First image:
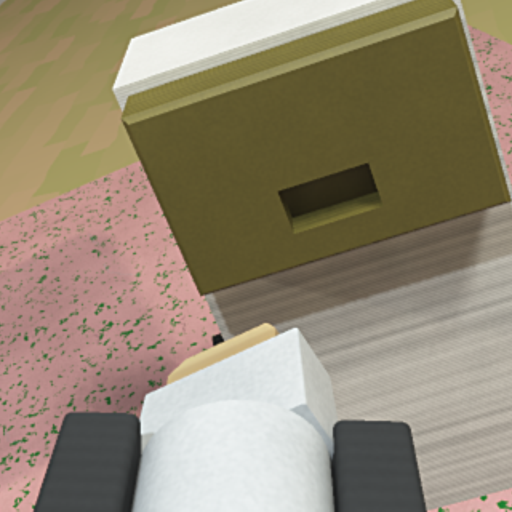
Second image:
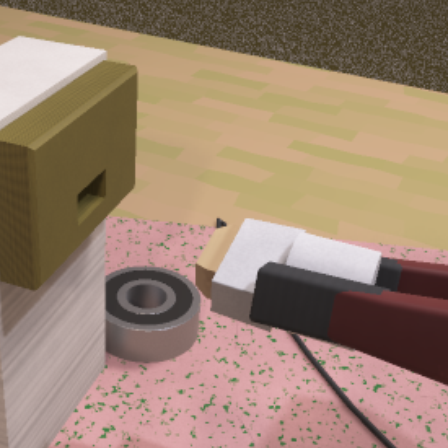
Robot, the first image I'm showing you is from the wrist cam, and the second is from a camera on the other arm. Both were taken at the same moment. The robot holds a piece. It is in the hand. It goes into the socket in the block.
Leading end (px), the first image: (238, 358)
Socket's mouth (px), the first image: (330, 198)
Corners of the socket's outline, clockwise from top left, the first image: (277, 191), (368, 162), (383, 206), (293, 233)
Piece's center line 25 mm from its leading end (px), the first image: (232, 499)
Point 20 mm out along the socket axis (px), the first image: (341, 258)
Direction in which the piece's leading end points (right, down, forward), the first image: [0.01, -0.38, 0.92]
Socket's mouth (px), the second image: (92, 196)
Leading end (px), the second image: (205, 256)
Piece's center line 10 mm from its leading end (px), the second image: (244, 267)
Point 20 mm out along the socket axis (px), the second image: (158, 212)
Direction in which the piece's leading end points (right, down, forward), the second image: [-0.91, -0.25, 0.33]
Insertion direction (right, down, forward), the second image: [-0.92, -0.23, 0.32]
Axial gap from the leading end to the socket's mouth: 39.5 mm
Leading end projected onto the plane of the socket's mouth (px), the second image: (62, 220)
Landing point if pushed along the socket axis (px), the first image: (239, 220)
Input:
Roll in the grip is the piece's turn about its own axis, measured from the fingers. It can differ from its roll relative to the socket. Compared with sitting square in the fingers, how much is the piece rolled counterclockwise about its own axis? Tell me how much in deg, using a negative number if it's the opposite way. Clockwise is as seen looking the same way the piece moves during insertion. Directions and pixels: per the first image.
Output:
+30
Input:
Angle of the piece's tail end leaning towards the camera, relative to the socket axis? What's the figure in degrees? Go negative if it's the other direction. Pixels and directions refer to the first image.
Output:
-1
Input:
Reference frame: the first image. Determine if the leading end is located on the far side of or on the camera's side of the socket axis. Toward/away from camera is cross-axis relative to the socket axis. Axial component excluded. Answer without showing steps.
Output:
Far side
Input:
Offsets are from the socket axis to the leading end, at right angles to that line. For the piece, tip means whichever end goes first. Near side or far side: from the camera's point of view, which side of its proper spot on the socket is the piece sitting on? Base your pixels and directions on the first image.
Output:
Far side
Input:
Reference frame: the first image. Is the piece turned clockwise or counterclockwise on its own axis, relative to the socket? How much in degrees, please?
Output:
Counterclockwise, 10 degrees
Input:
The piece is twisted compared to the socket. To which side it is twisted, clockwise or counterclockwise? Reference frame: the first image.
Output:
Counterclockwise
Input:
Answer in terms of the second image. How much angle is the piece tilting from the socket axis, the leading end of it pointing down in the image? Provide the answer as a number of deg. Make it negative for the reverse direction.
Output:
-1
